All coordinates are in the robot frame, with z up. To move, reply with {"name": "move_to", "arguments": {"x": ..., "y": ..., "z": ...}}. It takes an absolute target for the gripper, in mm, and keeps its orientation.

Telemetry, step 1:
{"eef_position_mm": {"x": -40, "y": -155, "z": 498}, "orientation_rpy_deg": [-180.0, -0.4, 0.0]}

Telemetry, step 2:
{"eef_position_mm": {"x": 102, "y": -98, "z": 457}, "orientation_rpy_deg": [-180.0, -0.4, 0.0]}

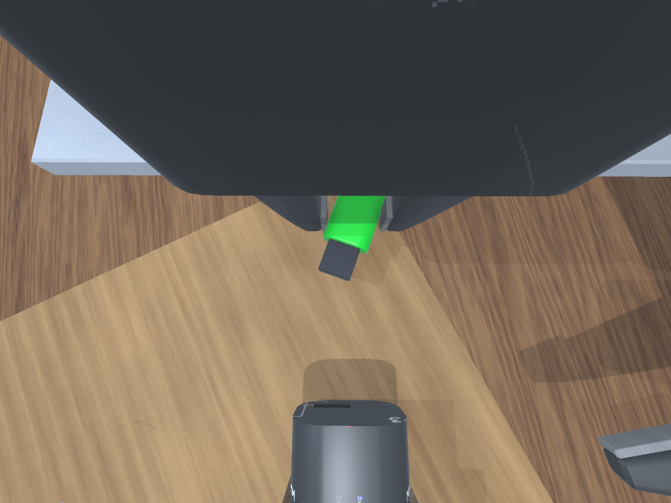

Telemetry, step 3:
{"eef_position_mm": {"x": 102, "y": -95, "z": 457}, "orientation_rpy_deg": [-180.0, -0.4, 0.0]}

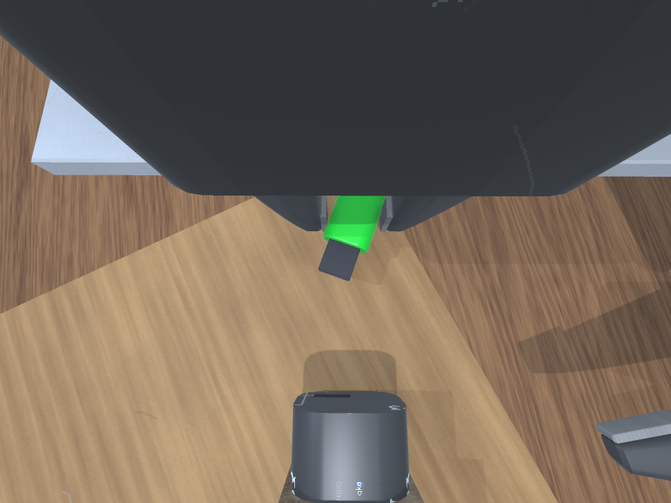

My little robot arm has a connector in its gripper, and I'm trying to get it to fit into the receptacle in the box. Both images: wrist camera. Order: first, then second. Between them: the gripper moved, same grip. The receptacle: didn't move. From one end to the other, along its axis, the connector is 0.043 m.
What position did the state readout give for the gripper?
{"x": 102, "y": -95, "z": 457}

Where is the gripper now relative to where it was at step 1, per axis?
{"x": 142, "y": 60, "z": -41}
